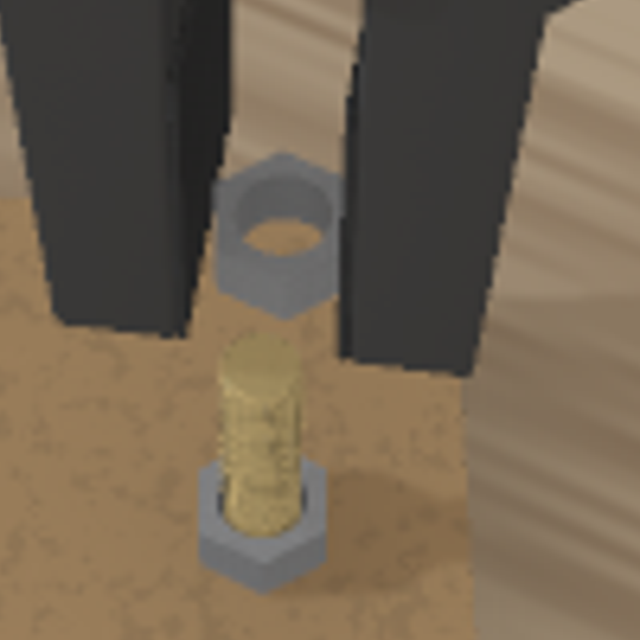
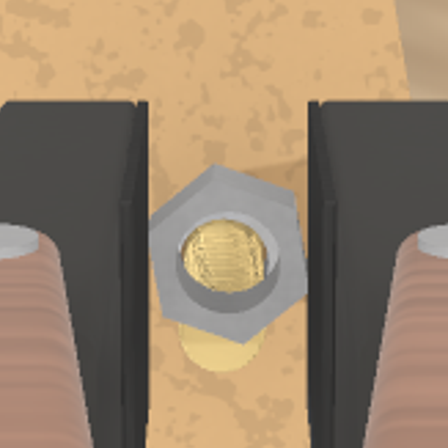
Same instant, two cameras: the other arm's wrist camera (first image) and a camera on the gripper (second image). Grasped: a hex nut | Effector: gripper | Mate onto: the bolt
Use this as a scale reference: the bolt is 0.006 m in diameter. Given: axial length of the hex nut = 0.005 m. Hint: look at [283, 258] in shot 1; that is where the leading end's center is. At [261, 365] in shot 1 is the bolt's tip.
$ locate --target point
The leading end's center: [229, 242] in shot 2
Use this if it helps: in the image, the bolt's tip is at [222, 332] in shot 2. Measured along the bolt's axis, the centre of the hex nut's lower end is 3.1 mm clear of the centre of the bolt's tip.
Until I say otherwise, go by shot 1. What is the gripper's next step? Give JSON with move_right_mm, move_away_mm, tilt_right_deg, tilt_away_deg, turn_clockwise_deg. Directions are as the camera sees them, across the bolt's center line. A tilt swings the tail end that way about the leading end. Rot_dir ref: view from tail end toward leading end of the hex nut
{"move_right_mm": -1.6, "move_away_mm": -6.9, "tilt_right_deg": 0, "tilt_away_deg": 0, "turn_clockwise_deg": 0}
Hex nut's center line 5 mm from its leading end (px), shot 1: [283, 215]
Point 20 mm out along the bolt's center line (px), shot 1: [260, 193]
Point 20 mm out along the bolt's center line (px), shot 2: [220, 427]
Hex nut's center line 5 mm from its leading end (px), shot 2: [228, 262]
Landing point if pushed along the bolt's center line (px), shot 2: [229, 231]
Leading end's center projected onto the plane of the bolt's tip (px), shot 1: [283, 284]
